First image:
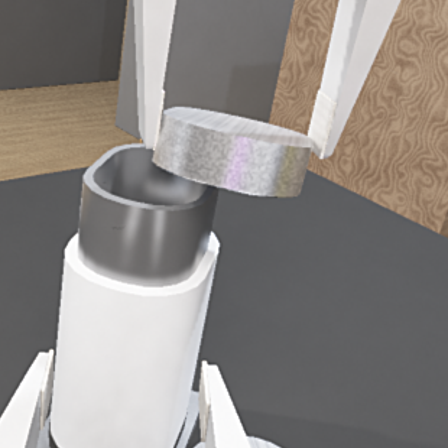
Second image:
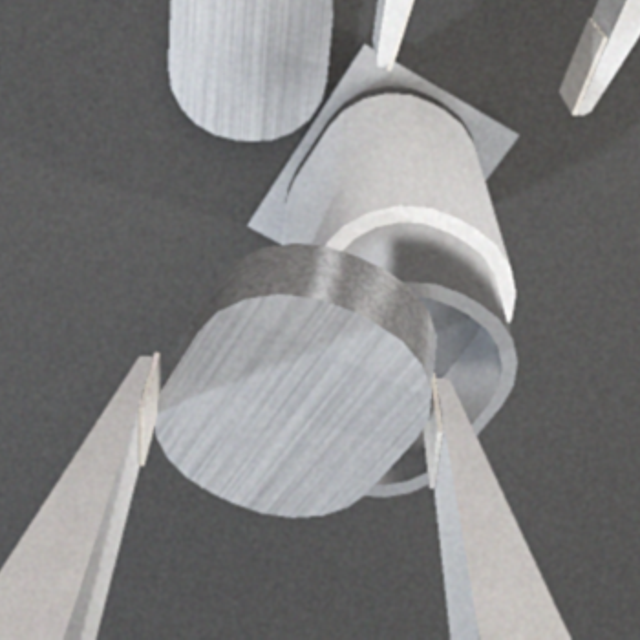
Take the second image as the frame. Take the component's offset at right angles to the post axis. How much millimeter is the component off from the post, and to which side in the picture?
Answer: 17 mm to the left
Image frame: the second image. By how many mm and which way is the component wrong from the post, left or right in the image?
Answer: 17 mm left
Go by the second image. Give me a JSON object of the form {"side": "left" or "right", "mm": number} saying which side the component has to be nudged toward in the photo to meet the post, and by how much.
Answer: {"side": "right", "mm": 17}
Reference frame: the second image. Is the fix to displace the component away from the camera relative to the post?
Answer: Yes
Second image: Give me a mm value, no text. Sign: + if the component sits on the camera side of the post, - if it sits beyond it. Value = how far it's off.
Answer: 12
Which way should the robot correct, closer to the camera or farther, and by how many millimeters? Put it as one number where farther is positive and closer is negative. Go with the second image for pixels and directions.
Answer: +12 mm
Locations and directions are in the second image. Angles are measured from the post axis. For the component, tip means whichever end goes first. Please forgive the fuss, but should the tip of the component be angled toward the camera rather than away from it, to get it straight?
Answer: No
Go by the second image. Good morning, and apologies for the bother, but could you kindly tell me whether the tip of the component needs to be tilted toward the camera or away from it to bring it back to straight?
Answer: Away
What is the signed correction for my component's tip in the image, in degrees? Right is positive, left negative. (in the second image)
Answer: -8°
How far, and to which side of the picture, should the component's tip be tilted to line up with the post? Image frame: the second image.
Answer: 8° to the left
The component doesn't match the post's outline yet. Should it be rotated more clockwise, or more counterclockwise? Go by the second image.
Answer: It should be rotated more clockwise.
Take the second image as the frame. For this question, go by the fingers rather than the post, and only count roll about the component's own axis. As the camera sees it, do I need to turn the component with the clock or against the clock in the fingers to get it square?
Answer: against
